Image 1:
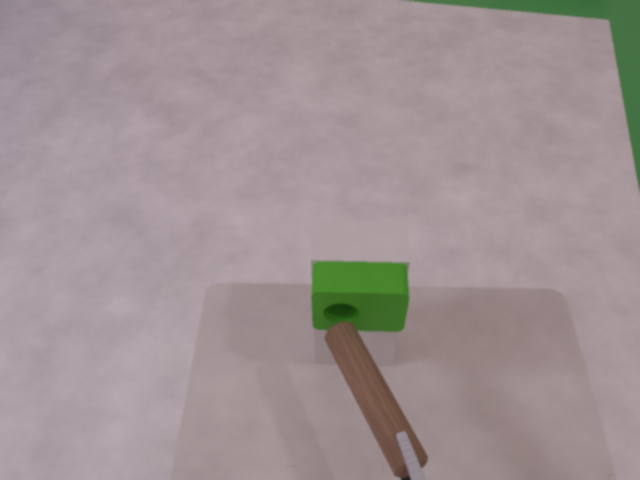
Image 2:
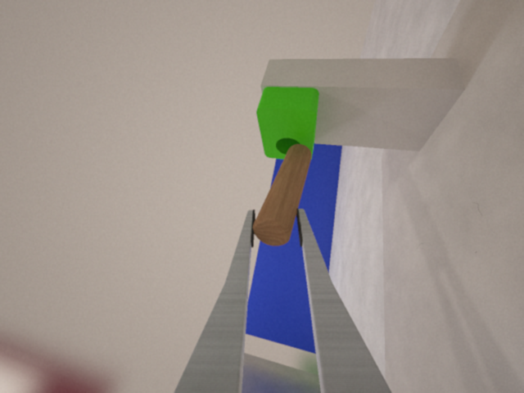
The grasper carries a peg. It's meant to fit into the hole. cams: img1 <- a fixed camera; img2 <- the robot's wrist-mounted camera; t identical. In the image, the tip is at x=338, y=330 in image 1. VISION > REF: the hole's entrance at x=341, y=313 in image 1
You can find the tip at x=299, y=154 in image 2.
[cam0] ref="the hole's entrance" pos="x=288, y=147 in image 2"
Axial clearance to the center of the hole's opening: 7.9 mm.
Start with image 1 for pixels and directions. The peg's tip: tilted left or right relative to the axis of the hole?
left
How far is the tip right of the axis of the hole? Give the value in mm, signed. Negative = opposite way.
-2.0
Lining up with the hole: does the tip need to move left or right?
right
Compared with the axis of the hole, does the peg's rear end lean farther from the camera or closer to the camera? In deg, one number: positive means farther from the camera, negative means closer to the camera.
-2
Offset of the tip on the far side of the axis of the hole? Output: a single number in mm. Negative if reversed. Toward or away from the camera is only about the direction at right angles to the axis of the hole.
13.3
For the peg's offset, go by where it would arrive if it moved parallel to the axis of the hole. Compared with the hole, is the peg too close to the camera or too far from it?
Too far
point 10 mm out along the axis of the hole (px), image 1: x=340, y=324
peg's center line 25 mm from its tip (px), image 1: x=351, y=355
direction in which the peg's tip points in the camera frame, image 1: [-0.40, -0.68, 0.61]
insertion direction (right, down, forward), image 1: [0.04, -0.77, 0.64]
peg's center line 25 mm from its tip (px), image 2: x=295, y=165
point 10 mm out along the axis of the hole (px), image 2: x=287, y=154
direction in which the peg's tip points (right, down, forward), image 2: [0.29, -0.58, 0.76]
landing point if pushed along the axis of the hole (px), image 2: x=300, y=149
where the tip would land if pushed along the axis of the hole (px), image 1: x=338, y=322
